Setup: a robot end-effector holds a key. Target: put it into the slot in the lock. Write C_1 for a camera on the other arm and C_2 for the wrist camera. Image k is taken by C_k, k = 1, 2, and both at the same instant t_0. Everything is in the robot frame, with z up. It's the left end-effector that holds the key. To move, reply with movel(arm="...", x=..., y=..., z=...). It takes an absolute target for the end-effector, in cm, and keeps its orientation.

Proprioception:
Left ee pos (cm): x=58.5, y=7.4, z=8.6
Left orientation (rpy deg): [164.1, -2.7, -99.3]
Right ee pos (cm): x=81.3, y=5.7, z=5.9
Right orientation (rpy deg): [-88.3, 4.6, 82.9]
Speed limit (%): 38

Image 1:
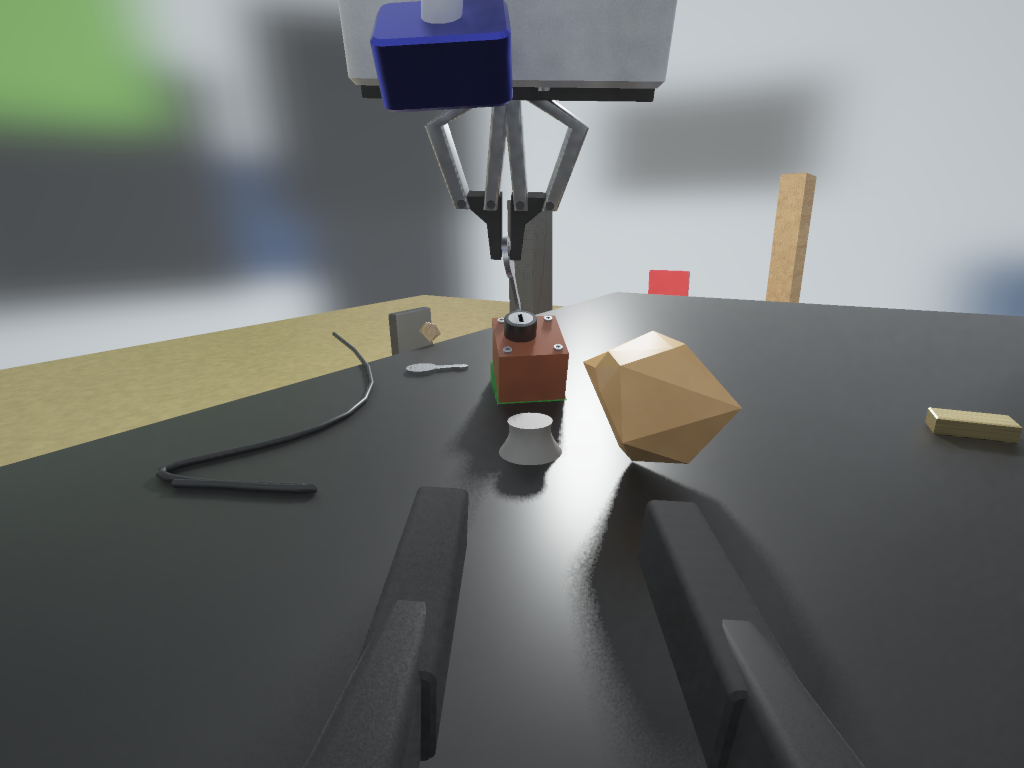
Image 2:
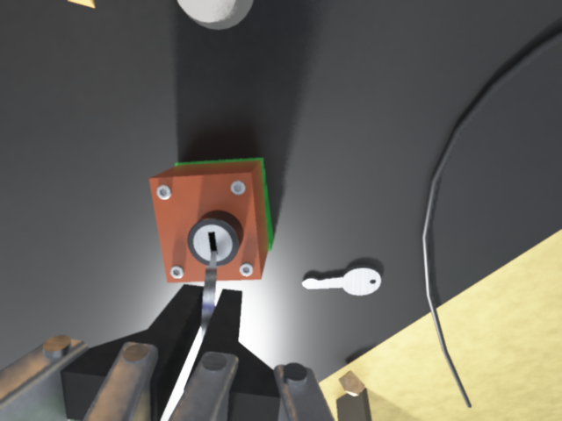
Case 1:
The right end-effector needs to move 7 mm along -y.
movel(arm="right", x=81.3, y=5.0, z=5.9)
